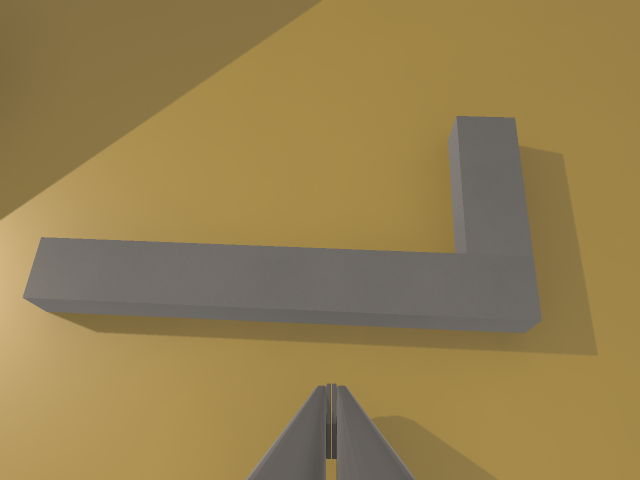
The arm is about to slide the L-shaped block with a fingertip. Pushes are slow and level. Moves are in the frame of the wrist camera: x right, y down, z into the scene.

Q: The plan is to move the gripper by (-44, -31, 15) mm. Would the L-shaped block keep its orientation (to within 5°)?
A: No.
